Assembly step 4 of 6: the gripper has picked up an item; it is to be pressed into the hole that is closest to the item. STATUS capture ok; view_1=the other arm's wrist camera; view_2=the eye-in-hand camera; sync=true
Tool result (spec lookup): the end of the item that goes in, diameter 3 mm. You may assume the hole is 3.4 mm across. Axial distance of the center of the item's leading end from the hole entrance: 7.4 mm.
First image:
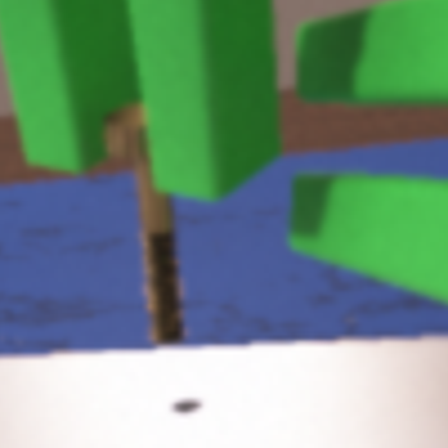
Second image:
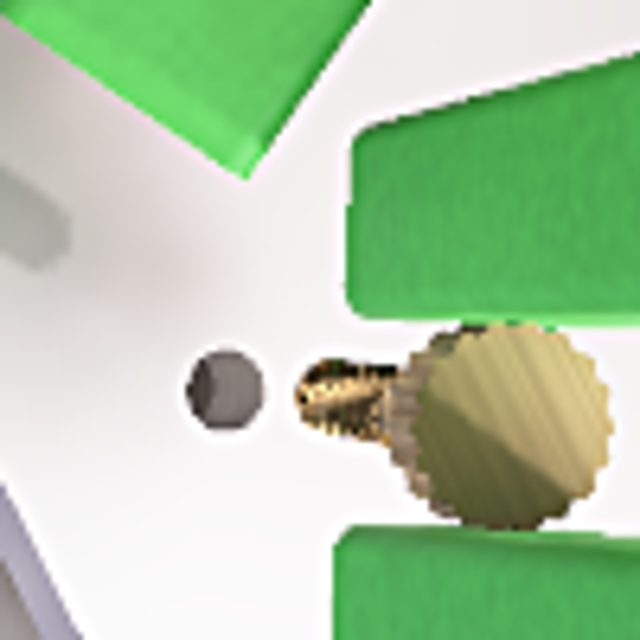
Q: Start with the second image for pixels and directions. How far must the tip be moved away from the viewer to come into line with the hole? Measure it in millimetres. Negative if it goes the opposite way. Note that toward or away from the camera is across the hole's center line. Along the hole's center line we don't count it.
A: -1.3
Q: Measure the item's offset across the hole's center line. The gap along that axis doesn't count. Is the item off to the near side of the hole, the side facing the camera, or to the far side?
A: far
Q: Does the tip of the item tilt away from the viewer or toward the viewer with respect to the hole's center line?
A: Away
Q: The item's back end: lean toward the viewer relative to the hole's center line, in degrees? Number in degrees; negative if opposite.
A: 5.2
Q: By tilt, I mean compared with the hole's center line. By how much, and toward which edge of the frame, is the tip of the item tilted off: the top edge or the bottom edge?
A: 2.1° toward the top edge
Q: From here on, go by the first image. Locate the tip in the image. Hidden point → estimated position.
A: (168, 340)
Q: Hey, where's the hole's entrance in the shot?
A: (186, 406)
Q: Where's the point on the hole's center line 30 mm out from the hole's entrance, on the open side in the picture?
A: (146, 87)
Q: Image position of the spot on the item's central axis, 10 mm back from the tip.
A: (158, 230)
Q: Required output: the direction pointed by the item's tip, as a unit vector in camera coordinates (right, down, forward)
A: [0.11, 0.95, 0.30]
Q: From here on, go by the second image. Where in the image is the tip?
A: (330, 395)
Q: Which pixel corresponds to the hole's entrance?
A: (226, 391)
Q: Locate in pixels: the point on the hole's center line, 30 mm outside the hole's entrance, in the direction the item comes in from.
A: (562, 410)
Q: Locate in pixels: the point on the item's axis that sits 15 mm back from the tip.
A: (462, 419)
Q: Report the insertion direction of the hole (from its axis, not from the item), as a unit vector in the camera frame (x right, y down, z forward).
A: [-0.26, -0.06, 0.96]
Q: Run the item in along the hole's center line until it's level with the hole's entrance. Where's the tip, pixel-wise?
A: (257, 391)
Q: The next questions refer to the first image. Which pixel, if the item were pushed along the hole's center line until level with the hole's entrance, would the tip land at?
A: (177, 413)
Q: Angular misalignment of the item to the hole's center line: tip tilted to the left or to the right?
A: Left
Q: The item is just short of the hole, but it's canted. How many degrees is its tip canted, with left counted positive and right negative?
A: +1.9°
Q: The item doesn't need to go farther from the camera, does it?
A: Yes, it does.
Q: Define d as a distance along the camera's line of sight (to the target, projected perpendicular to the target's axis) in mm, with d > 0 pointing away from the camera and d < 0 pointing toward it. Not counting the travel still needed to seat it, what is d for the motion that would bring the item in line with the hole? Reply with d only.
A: 1.0
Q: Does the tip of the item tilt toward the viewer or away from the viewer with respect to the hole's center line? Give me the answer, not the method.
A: Toward
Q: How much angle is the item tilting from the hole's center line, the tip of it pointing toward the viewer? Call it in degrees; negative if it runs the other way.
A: 5.3
